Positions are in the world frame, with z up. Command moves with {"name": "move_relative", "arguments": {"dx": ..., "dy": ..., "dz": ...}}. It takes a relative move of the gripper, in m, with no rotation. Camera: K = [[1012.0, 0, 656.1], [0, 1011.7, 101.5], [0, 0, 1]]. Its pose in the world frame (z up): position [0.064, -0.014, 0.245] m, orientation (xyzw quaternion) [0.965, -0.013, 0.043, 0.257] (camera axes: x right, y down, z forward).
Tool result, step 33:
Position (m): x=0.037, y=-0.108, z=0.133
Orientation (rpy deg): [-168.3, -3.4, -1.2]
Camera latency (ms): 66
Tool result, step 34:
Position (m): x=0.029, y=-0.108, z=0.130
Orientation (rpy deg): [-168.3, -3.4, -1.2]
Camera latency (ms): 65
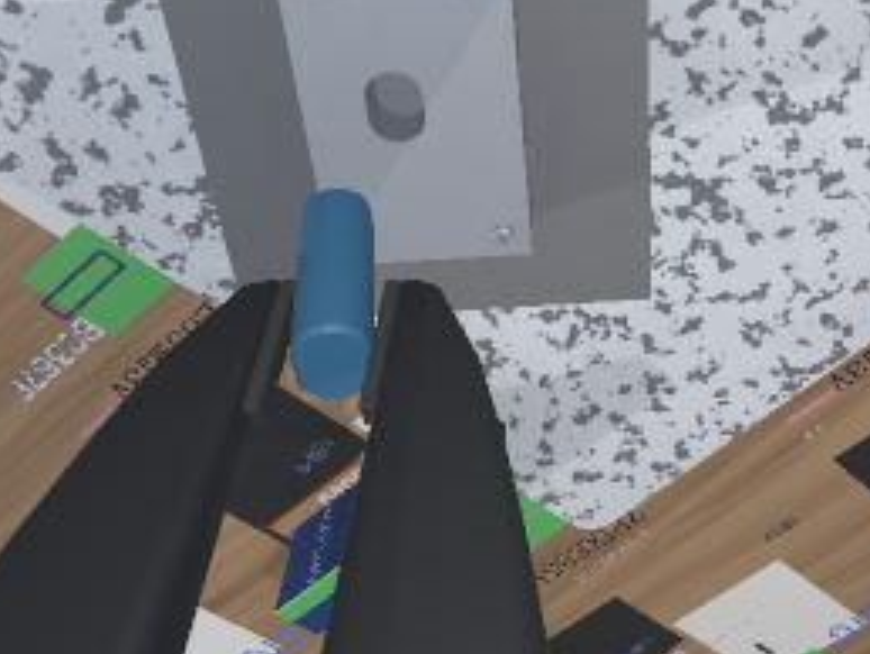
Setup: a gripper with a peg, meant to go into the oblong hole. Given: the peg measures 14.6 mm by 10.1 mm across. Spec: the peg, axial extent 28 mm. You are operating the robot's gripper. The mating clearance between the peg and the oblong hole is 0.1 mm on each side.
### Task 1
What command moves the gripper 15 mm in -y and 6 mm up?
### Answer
{"name": "move_relative", "arguments": {"dx": 0.000, "dy": -0.015, "dz": 0.006}}

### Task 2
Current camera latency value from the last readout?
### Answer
65 ms

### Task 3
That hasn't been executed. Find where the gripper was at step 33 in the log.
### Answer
x=0.037, y=-0.108, z=0.133
